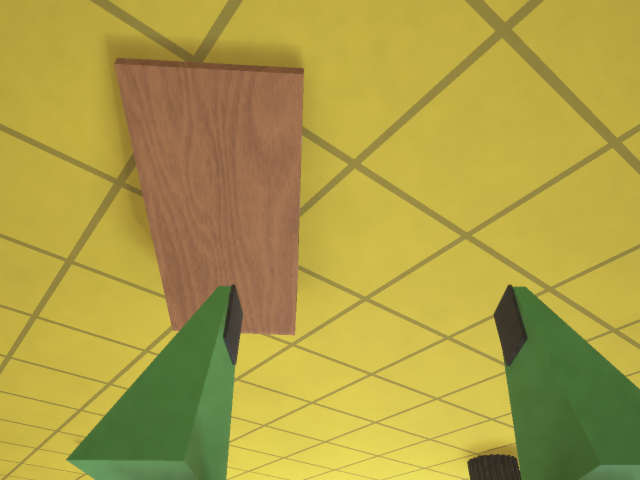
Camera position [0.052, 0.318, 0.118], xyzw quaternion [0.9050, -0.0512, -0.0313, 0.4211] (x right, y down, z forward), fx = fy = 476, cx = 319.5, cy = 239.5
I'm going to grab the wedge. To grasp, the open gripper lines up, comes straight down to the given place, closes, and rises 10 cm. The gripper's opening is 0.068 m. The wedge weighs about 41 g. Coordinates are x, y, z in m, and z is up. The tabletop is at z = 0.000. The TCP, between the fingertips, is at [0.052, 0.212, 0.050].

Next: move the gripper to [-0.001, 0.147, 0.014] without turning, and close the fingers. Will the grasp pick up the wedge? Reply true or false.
true
